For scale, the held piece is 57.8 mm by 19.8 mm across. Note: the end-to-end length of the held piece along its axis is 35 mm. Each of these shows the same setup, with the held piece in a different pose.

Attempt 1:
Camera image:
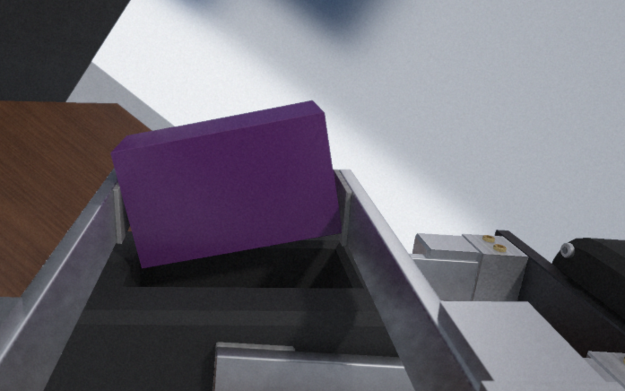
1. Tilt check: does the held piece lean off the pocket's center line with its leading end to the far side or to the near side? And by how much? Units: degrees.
0°

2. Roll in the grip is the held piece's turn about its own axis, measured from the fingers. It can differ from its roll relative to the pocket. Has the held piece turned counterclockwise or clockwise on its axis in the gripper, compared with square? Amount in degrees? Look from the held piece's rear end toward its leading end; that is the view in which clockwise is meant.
0°

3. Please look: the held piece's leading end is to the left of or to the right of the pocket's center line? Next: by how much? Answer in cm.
0.08 cm right

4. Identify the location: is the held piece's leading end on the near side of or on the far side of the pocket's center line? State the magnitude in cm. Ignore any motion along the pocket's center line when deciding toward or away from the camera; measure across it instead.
0.33 cm to the far side

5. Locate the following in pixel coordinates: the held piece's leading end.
[240, 236]

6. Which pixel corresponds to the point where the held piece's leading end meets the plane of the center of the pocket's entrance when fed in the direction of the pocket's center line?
[240, 256]

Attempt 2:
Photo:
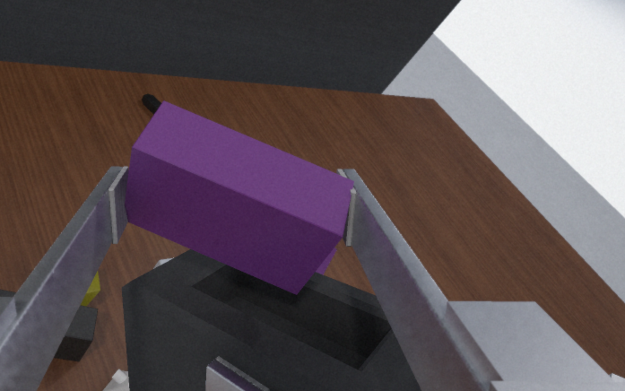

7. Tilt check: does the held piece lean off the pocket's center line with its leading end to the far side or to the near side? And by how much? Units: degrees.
31° to the far side

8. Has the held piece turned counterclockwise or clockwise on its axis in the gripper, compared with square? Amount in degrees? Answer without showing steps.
18° clockwise

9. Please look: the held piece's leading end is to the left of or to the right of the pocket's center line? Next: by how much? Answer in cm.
2.23 cm left

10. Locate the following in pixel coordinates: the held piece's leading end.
[219, 232]

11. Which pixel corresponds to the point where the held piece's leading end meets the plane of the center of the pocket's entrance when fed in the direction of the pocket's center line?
[220, 298]

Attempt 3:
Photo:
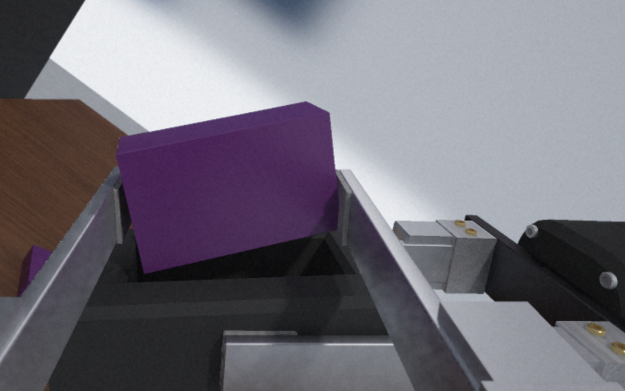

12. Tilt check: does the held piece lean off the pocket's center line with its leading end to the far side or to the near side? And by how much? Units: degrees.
1° to the far side

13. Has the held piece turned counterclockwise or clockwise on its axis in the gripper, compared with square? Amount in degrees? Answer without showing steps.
10° counterclockwise

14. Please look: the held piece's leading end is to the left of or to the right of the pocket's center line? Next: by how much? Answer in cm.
0.13 cm right

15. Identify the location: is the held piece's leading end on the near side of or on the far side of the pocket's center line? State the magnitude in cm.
0.32 cm to the near side

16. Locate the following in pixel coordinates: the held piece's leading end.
[239, 236]

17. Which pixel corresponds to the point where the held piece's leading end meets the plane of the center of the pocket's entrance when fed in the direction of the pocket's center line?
[239, 258]

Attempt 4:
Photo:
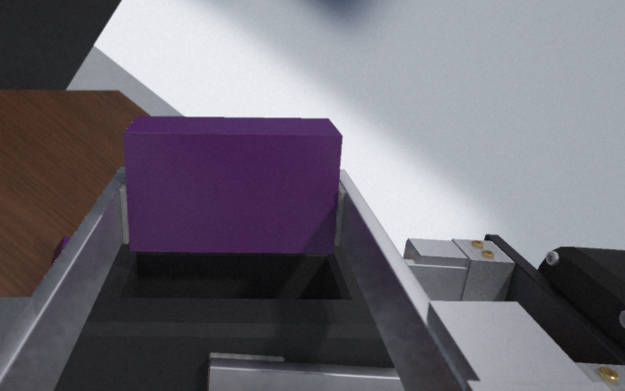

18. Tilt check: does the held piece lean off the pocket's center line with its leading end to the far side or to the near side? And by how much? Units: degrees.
0°

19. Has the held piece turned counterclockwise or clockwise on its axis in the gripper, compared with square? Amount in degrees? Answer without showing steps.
0°

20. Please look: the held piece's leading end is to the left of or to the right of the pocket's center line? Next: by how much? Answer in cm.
0.00 cm

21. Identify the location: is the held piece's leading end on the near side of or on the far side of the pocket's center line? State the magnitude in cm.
0.00 cm

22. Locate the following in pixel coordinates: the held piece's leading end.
[232, 237]

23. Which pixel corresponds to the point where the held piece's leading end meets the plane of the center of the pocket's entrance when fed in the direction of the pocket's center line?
[231, 270]

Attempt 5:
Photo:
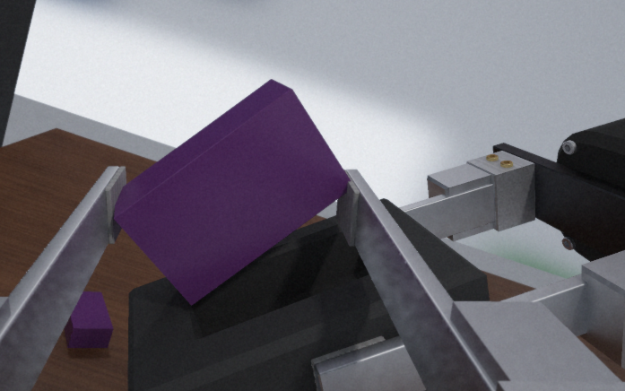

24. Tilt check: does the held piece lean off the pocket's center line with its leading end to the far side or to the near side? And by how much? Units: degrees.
2° to the far side

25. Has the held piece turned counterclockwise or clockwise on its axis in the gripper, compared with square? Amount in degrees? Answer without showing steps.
14° counterclockwise

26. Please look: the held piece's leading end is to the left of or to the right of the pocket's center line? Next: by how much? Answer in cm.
0.40 cm left

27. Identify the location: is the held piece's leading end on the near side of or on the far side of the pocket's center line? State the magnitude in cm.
0.69 cm to the far side

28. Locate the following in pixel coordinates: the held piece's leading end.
[264, 232]

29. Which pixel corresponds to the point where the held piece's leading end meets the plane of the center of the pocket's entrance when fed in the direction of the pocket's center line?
[273, 261]

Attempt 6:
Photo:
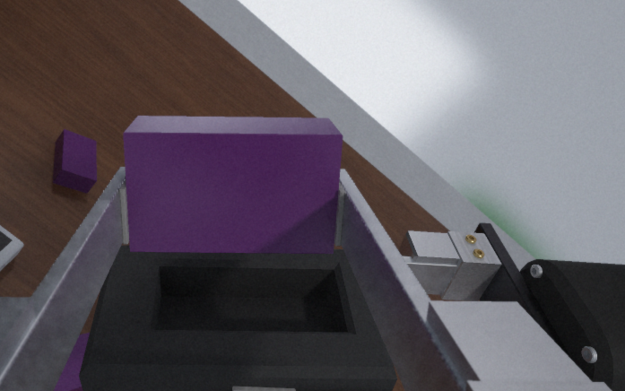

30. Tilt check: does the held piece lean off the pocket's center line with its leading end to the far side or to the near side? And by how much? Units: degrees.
19° to the near side

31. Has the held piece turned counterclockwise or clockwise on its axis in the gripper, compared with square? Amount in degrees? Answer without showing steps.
0°

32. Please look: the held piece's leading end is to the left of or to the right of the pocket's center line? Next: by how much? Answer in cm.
0.67 cm left

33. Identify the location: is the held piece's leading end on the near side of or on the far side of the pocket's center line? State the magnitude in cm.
0.22 cm to the near side

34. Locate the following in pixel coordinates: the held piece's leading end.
[232, 237]

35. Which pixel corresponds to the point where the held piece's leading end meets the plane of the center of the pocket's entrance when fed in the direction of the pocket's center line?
[228, 297]

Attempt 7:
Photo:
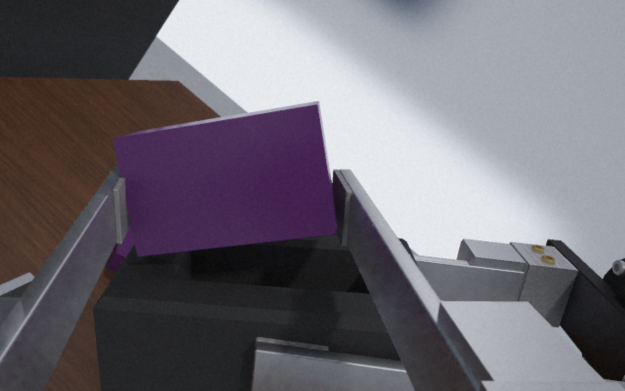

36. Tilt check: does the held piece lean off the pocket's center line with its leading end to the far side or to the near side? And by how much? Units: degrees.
11° to the near side

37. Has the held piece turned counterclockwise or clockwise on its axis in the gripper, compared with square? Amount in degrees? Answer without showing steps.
11° clockwise

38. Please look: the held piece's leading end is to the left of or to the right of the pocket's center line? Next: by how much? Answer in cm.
1.29 cm left

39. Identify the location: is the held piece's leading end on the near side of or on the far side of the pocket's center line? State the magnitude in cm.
0.75 cm to the near side

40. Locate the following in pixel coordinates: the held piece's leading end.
[239, 235]

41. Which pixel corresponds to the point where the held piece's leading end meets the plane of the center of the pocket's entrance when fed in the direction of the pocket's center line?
[239, 271]

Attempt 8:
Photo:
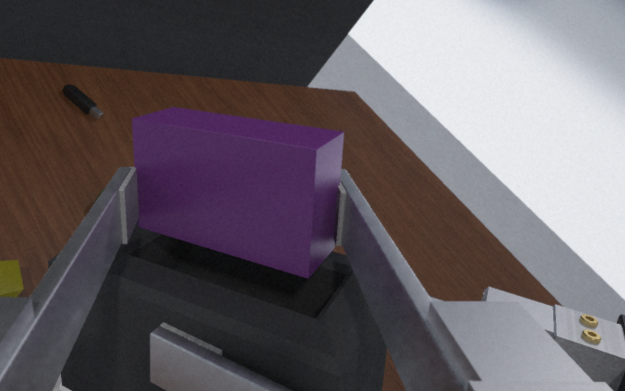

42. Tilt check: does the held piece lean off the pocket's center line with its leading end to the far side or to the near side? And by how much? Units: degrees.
0°

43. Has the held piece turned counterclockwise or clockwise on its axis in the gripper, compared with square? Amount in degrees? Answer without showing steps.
31° clockwise

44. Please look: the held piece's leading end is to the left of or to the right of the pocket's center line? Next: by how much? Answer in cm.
0.06 cm left

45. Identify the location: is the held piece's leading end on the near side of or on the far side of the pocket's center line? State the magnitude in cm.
0.09 cm to the near side

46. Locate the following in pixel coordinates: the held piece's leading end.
[232, 237]

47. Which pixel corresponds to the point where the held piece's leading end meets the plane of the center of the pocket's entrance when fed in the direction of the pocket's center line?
[232, 260]
